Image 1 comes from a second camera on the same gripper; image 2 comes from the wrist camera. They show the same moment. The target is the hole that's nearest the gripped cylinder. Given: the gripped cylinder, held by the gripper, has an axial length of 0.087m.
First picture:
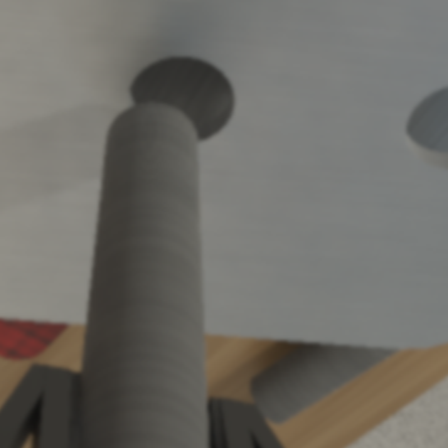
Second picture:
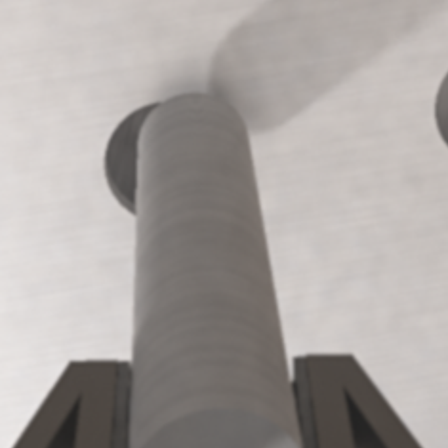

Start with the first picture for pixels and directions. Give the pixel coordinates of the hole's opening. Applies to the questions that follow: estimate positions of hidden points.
(181, 101)

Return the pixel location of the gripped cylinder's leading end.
(151, 143)

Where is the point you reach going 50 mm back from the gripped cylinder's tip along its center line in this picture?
(145, 313)

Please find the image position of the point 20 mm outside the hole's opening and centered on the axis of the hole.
(180, 166)

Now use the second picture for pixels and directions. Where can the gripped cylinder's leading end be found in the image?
(194, 144)

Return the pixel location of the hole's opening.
(167, 163)

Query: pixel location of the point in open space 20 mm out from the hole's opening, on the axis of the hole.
(165, 200)

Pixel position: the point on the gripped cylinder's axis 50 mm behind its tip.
(204, 300)

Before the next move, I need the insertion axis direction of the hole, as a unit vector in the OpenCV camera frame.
[-0.08, -0.16, 0.98]

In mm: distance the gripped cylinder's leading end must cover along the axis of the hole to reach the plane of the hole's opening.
8.1 mm

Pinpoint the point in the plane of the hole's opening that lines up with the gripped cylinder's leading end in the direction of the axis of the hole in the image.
(193, 131)

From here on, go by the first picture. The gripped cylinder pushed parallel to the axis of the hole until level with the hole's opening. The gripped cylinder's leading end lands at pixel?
(153, 118)

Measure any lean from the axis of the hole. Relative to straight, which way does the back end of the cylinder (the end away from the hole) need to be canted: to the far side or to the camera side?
Far side

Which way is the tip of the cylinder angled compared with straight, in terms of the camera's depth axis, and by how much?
Away from the camera, 7°

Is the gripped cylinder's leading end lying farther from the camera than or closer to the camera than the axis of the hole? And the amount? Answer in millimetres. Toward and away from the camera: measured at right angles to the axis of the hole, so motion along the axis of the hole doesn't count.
Farther, 4.0 mm

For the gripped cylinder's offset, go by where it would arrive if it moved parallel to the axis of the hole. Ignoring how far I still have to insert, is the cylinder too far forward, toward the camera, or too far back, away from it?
It's too far back.

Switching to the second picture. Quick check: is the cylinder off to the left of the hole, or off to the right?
It's off to the right.

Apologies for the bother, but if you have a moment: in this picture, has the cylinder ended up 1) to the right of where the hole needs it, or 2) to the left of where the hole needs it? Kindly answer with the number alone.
1
